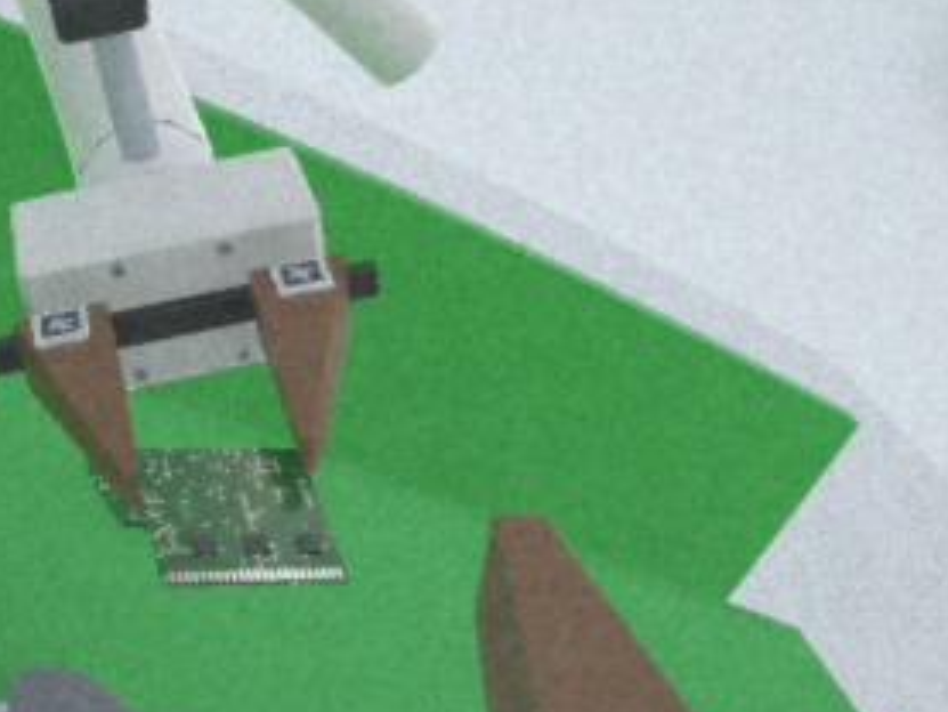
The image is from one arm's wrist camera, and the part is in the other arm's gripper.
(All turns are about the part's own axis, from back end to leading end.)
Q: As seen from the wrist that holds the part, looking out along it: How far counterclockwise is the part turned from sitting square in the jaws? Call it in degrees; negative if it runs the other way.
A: 16
